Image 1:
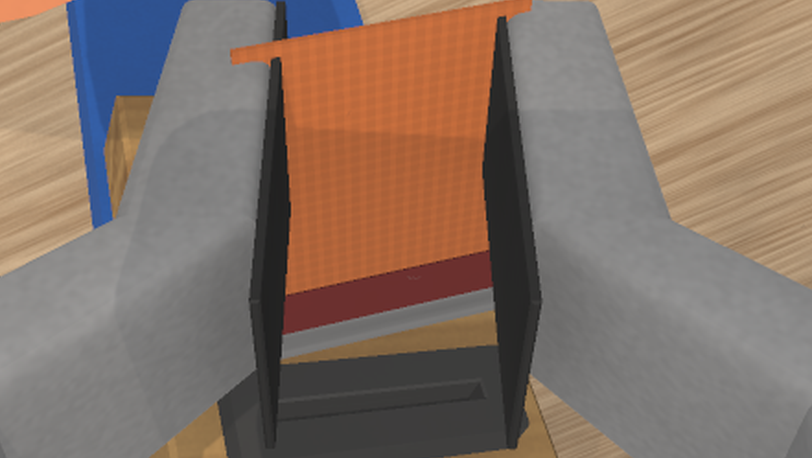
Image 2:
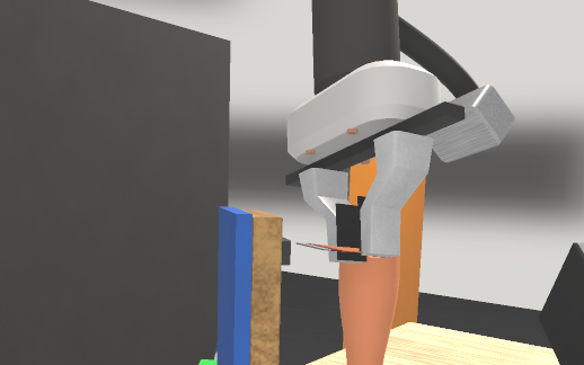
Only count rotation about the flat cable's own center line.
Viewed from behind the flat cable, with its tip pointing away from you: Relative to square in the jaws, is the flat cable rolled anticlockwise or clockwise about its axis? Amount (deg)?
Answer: 15 degrees anticlockwise

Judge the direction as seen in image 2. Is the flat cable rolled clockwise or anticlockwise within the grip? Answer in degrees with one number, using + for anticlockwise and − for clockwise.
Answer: -15

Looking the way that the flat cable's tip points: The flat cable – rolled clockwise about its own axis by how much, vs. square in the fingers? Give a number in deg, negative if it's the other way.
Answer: -15
